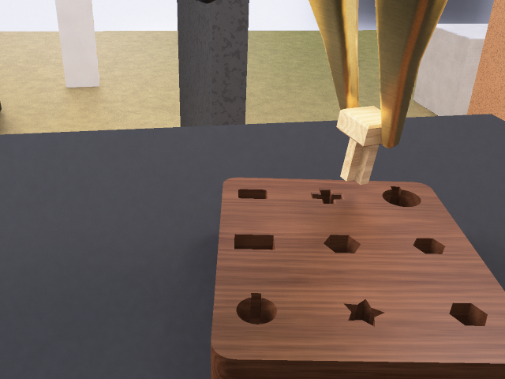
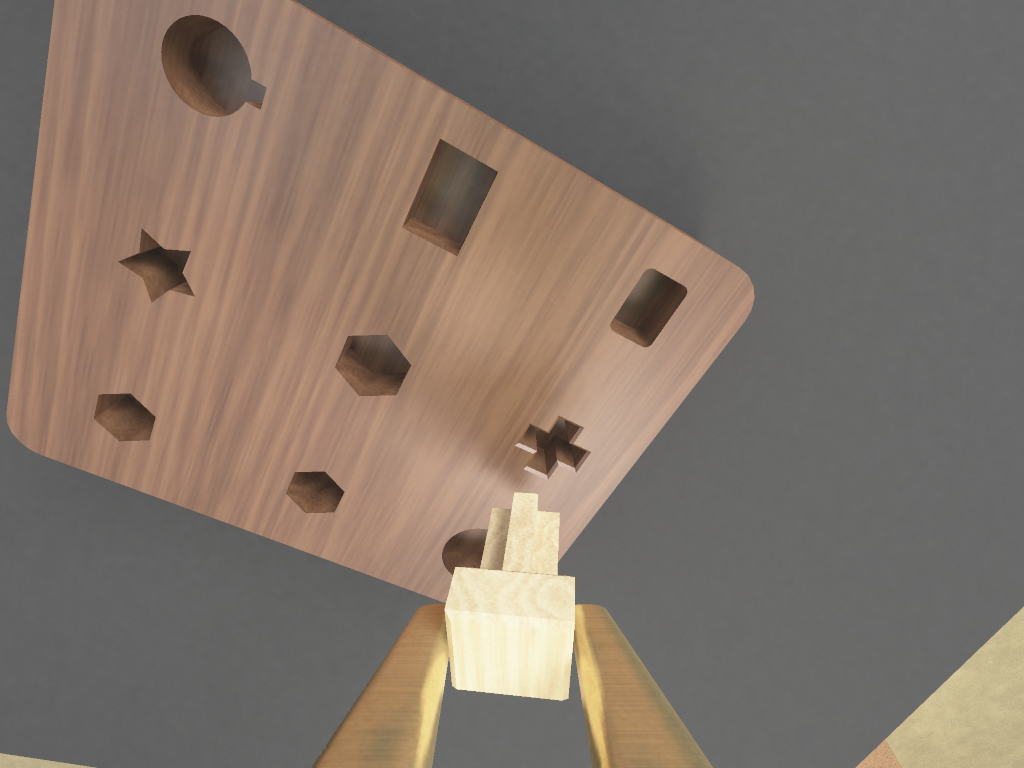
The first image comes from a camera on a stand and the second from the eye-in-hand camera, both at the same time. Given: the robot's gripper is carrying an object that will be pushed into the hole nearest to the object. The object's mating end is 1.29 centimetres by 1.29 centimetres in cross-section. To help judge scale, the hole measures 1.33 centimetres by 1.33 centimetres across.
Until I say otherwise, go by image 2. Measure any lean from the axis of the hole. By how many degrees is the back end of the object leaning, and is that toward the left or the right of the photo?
6°, toward the left.

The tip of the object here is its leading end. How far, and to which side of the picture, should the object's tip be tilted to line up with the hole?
6° to the left

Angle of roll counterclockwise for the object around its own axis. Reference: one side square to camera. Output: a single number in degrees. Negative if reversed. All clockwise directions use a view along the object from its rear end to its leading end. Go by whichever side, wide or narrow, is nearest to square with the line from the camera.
5

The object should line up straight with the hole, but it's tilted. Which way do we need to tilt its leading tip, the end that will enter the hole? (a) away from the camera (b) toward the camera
a

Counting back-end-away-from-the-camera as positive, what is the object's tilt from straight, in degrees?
2 degrees

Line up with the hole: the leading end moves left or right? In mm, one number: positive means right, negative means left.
6

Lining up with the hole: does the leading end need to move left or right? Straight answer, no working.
Right

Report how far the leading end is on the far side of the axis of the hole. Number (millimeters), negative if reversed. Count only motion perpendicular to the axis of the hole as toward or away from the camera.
9

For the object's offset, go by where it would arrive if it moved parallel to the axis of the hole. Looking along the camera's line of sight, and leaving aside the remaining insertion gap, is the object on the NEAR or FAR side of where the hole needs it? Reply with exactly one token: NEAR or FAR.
FAR

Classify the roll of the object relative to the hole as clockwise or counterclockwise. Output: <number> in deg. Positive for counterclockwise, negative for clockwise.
28
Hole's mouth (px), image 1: [327, 195]
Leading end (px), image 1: [354, 176]
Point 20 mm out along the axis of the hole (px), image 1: [332, 154]
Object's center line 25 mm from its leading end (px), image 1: [368, 124]
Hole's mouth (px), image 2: [553, 448]
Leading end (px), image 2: [525, 518]
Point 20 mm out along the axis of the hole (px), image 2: [561, 515]
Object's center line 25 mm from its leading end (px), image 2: [511, 635]
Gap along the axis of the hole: 10 mm
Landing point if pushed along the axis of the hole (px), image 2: [524, 486]
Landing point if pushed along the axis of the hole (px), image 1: [352, 197]
